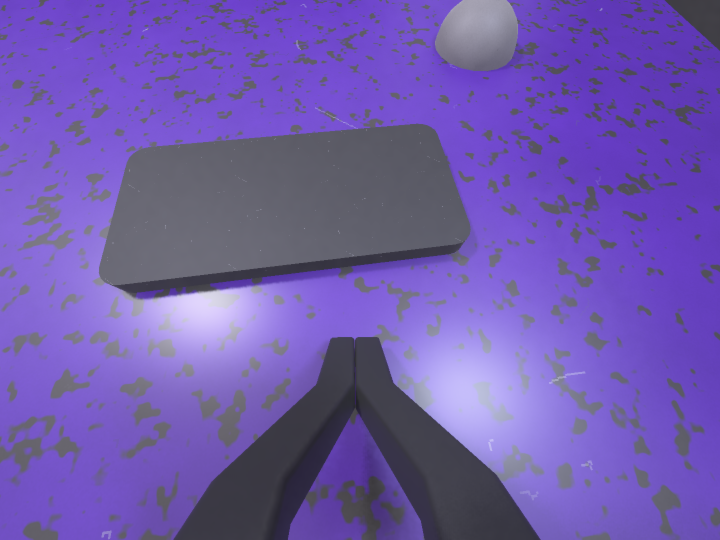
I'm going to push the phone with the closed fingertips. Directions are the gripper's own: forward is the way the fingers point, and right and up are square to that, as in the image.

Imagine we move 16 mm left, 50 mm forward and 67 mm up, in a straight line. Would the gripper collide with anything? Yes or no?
Yes
